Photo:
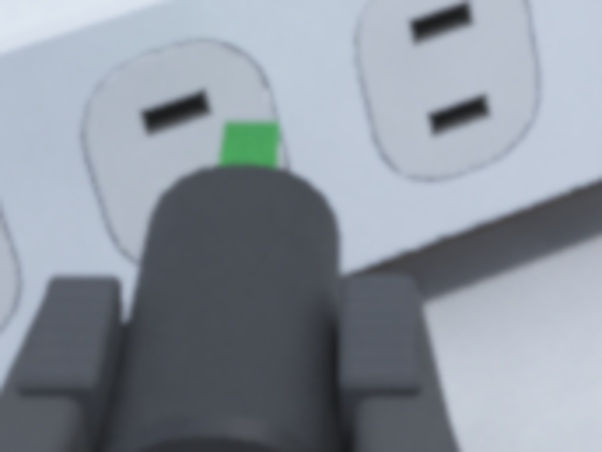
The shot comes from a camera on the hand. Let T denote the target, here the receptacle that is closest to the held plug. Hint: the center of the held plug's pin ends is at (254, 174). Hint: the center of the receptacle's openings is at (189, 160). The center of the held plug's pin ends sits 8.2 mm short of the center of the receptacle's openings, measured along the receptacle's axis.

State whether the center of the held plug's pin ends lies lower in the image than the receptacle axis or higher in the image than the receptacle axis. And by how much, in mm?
Higher, 0.6 mm
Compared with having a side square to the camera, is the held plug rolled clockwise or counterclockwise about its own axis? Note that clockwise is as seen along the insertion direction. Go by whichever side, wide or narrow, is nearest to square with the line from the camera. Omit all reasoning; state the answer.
Counterclockwise
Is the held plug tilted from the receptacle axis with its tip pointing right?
Yes
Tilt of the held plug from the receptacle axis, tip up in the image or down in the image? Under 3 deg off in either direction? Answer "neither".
Up
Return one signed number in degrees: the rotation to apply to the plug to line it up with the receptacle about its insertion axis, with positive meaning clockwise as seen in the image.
-11
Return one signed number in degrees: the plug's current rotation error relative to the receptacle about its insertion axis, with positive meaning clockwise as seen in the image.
11
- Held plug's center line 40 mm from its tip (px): (231, 374)
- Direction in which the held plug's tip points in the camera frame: [0.00, -0.48, 0.88]
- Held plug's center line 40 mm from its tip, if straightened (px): (378, 328)
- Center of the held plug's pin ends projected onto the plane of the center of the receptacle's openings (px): (233, 149)
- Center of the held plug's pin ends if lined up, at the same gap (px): (208, 185)
